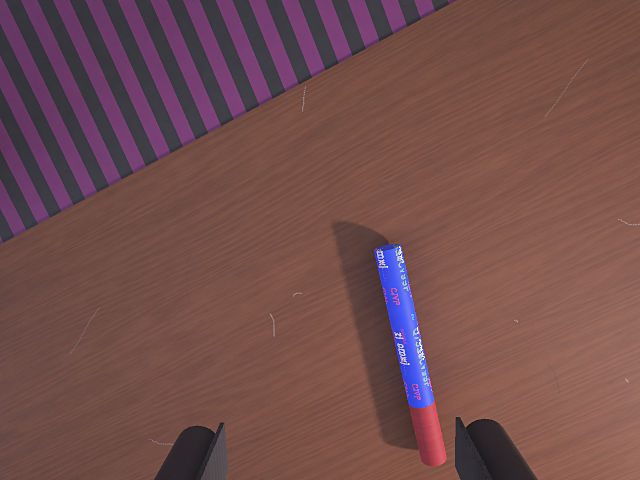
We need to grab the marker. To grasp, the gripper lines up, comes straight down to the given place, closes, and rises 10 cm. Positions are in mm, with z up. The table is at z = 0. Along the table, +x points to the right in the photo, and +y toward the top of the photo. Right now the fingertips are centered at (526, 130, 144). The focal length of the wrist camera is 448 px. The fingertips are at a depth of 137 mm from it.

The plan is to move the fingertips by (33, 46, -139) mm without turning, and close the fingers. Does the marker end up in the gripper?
No.
